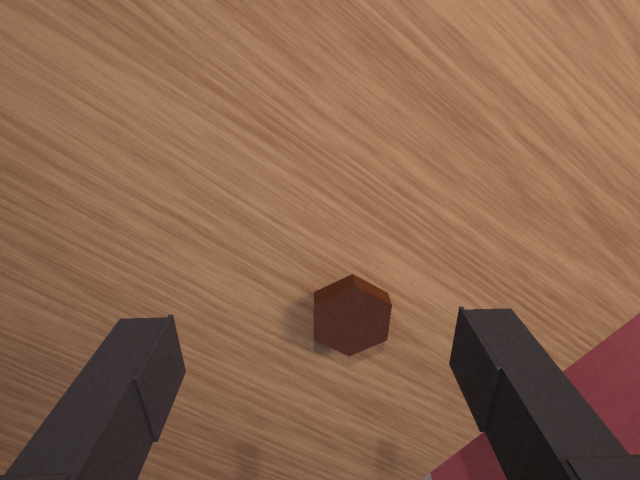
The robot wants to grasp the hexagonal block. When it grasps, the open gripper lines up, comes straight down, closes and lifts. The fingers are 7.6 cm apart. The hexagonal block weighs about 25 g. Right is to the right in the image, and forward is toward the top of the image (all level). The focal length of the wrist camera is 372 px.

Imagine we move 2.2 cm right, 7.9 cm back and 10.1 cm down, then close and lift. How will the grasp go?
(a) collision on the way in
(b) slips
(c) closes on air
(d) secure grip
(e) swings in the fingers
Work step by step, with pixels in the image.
Open fingertips: (289, 331) and (412, 327)
Their height above the table: 2.0 cm
Way in: clear.
Between the pads: nothing. They close 0.7 cm short of it.
Answer: c
